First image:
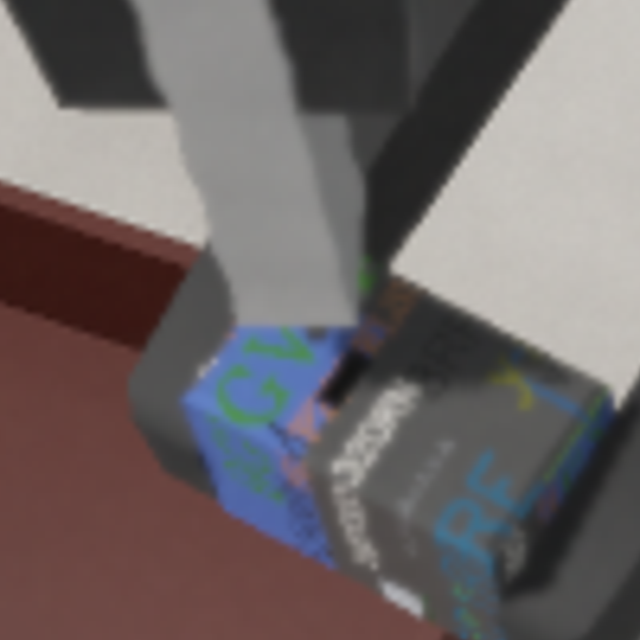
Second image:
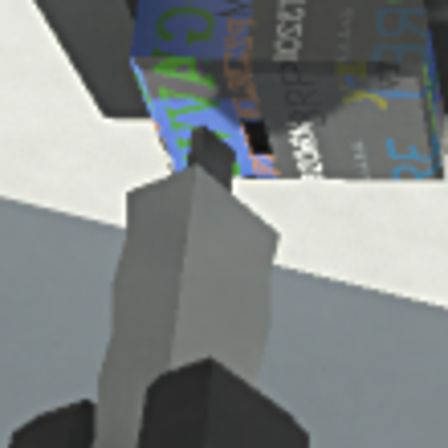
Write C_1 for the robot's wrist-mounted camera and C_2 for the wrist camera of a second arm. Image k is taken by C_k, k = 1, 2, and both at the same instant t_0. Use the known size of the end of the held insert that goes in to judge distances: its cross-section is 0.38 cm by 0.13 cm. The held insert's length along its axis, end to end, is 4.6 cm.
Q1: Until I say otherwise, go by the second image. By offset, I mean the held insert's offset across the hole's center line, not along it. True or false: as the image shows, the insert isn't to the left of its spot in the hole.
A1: False
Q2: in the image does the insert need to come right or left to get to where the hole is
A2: right
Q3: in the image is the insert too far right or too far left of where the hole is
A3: too far left
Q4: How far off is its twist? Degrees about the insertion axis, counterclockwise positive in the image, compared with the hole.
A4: +30
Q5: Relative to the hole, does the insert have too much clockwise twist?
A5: No.
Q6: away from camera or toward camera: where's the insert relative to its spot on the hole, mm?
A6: toward camera, 1.3 mm
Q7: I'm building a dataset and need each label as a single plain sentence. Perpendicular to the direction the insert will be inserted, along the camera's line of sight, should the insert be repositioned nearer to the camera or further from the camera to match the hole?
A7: It should be repositioned further from the camera.
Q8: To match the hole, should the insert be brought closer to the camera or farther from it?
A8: Farther
